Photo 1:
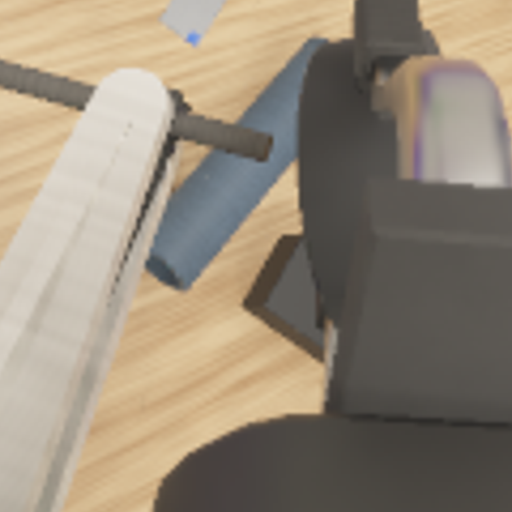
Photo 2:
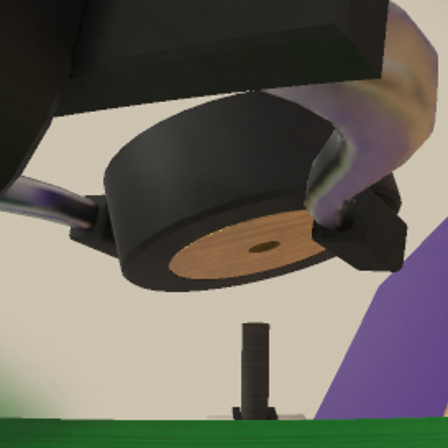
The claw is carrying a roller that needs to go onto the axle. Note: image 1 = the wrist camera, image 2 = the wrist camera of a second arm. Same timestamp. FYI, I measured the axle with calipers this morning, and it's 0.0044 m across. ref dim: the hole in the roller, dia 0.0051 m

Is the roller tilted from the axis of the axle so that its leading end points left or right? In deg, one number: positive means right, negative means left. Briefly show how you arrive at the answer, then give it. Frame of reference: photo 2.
Leading end at (264, 247)
10 mm back along its center line: (248, 188)
If it were straight, that would be at (264, 182)
The difference has a component of 15.7 px left
At about 6.39 px/mm, that's 15.7 / 6.39 = 2.5 mm
Its back end leans asin(2.5 / 10) = 14° that way, so its leading end points right
So: 14

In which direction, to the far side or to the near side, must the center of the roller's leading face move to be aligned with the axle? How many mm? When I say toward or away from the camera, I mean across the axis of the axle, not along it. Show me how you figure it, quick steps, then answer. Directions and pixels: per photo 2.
Photo 2: leading end at (264, 247), axle at (255, 324)
Photo 1: leading end at (341, 190), axle at (268, 149)
Let g be the gap along the axis, d the offset away from photo 2's camera, and s the offset to the right in photo 2
s ≈ 1.3 mm
In photo 2 it looks 11.9 mm out along the axis: 0.99 g + 0.12 d = 11.9
In photo 1 it looks 3.0 mm across the axis (down is positive): -0.95 d + 0.3 s = 3.0
Solving: g = 12.4 mm, d = -2.7 mm
So: far side, 2.7 mm

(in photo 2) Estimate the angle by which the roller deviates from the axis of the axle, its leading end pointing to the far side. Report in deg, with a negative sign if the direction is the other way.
-17
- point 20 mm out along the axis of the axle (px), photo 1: (396, 185)
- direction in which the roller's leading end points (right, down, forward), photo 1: [-0.95, 0.11, 0.29]
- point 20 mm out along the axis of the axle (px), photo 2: (256, 198)
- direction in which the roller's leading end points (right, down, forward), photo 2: [0.23, 0.95, -0.21]
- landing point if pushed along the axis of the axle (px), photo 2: (263, 326)
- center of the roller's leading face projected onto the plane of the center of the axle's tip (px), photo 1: (263, 168)

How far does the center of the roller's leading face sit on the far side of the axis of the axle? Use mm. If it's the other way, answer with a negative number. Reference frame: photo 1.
0.5
